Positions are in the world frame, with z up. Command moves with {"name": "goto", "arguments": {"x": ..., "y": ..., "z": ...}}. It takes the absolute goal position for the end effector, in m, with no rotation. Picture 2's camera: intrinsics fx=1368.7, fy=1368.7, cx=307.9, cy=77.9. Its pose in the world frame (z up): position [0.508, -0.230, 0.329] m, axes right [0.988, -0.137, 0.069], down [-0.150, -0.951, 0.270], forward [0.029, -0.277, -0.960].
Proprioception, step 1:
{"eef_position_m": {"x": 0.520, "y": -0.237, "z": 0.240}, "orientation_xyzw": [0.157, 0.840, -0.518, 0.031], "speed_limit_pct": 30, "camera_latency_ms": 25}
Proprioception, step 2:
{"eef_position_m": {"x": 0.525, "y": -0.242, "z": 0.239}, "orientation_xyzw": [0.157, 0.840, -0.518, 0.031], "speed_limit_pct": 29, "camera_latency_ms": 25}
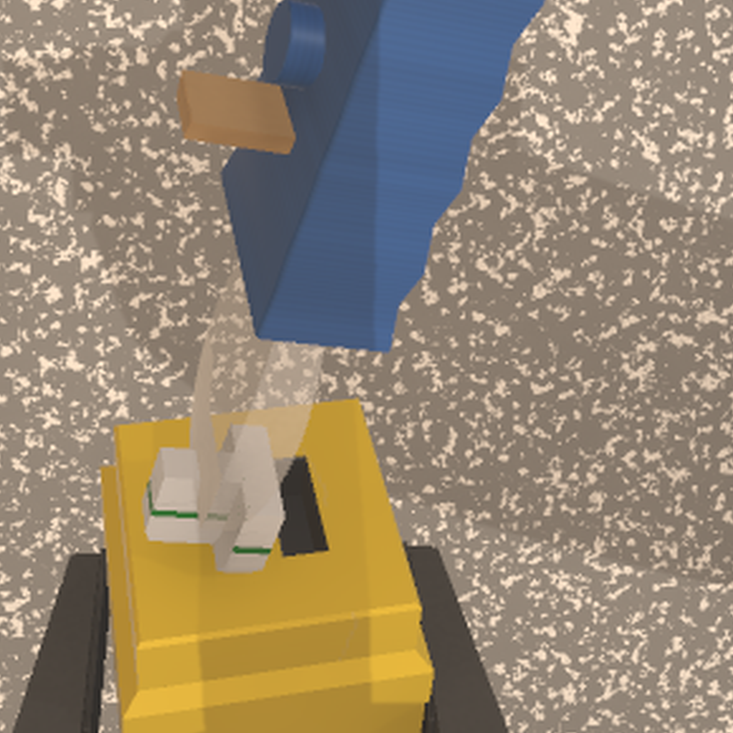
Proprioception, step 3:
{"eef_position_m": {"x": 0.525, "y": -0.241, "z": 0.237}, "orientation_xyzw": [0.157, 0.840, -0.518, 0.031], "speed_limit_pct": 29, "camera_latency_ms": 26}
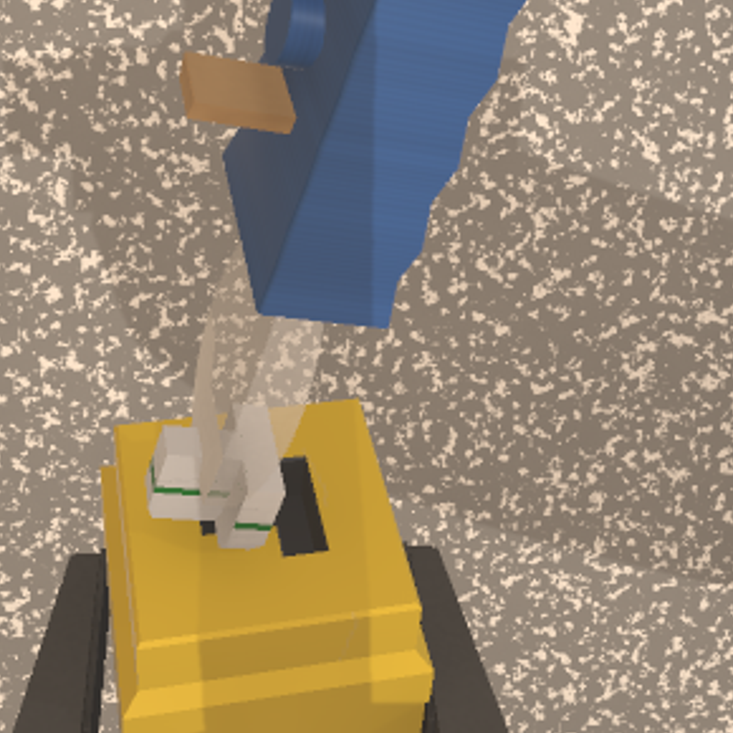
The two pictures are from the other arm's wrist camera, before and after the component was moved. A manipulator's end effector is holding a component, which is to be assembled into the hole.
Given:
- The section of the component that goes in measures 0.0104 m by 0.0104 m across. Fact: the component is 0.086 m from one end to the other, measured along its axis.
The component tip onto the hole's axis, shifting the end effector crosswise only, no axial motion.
{"name": "goto", "arguments": {"x": 0.531, "y": -0.242, "z": 0.236}}
